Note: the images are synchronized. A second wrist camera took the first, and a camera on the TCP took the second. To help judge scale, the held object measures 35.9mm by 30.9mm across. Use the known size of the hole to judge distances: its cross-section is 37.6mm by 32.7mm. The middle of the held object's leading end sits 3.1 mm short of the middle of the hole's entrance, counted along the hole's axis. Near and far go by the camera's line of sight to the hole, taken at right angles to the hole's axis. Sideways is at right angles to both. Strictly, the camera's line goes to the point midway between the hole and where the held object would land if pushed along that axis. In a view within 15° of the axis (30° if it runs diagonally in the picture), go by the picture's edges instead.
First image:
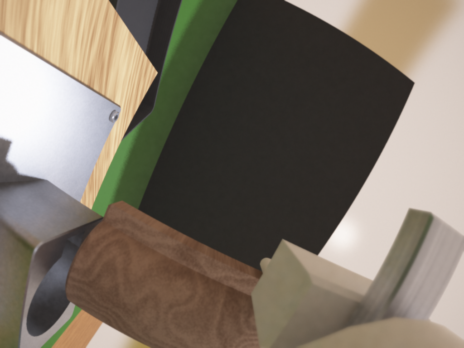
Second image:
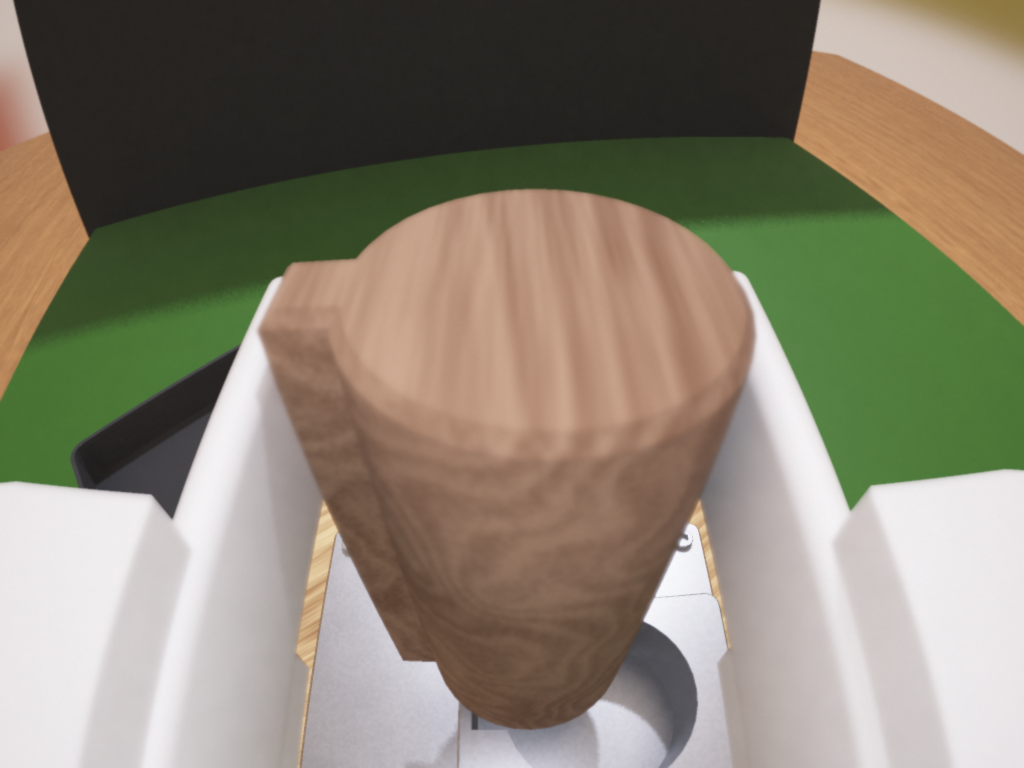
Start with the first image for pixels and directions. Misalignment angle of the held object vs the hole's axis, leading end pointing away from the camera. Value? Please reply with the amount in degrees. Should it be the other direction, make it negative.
0

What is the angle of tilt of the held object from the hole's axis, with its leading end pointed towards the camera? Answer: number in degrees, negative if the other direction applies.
0

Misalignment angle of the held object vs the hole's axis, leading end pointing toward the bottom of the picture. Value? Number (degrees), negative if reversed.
0

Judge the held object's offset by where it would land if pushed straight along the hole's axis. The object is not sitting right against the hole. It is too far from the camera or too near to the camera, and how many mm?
Too far from the camera, by 0.8 mm.
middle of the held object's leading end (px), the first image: (91, 257)
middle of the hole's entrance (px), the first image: (58, 293)
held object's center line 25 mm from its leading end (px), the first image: (162, 298)
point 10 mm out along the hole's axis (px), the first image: (85, 311)
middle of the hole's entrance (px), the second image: (601, 698)
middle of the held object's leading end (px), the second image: (528, 642)
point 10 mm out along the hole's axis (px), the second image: (610, 681)
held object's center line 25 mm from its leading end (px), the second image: (531, 576)
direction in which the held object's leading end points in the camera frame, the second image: [0.01, 0.71, 0.70]
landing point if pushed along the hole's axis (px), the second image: (528, 648)
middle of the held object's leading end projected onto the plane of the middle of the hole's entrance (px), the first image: (83, 252)

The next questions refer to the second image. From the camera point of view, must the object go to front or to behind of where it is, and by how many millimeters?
To front, 6.0 mm

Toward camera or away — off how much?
6.0 mm away from the camera.
